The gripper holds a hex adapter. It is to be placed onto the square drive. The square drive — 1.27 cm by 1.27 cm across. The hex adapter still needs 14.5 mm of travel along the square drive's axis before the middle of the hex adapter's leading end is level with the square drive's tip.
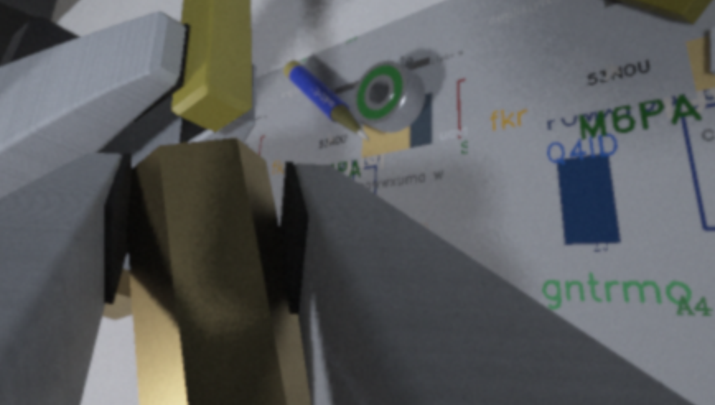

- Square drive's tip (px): (211, 114)
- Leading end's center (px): (194, 166)
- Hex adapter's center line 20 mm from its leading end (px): (210, 273)
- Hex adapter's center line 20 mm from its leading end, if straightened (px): (188, 269)
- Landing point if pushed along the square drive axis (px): (198, 105)
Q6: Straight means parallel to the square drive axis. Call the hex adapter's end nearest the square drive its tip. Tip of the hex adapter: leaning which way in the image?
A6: Left
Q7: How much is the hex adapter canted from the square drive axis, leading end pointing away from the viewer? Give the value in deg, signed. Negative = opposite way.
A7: -8
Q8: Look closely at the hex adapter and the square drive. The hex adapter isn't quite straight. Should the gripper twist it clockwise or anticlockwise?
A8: clockwise
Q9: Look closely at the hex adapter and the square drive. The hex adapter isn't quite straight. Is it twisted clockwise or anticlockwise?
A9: anticlockwise
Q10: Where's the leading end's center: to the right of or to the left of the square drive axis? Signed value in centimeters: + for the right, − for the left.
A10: -0.27
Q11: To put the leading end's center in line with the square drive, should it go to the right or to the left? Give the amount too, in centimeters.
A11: 0.27 cm right
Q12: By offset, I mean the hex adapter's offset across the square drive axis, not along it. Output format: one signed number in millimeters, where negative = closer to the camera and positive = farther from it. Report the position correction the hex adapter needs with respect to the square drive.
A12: 2.7
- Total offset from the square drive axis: 0.38 cm
